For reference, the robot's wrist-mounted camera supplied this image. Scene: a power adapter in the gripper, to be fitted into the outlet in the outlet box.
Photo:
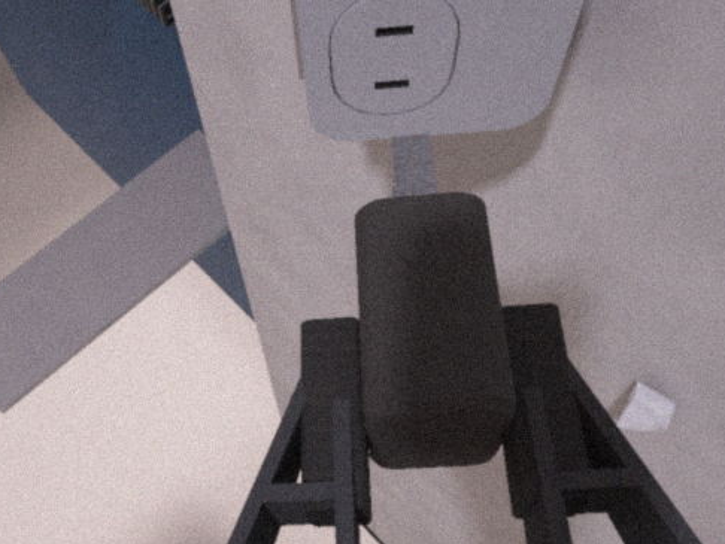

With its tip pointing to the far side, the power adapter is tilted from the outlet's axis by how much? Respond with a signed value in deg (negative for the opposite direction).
3
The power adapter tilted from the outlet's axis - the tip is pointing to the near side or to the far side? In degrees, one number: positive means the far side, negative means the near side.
3
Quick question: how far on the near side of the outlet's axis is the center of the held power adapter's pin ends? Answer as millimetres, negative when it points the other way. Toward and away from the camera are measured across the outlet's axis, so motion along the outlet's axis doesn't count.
1
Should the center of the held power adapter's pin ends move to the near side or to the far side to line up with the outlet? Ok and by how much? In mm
far side, 1 mm
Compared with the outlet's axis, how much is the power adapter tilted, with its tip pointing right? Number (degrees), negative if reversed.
1
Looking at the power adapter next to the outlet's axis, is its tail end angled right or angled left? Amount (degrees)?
left, 1 degree
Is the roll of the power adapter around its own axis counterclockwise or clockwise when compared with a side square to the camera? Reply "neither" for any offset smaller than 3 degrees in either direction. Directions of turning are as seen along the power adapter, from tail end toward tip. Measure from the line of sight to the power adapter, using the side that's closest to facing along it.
clockwise
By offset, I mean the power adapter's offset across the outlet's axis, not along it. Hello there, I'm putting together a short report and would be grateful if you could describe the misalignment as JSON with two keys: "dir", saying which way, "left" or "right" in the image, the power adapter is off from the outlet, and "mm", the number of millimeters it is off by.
{"dir": "right", "mm": 1}
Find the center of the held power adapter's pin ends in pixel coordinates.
(409, 163)
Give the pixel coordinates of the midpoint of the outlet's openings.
(393, 59)
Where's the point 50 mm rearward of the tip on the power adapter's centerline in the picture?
(436, 437)
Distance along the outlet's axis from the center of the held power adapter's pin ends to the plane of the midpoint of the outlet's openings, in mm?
25 mm
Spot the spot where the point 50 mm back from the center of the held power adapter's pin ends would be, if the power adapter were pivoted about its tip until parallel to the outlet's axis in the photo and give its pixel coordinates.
(440, 443)
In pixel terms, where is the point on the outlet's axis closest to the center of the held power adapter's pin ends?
(404, 165)
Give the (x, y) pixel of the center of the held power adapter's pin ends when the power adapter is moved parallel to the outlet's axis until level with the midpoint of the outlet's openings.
(398, 56)
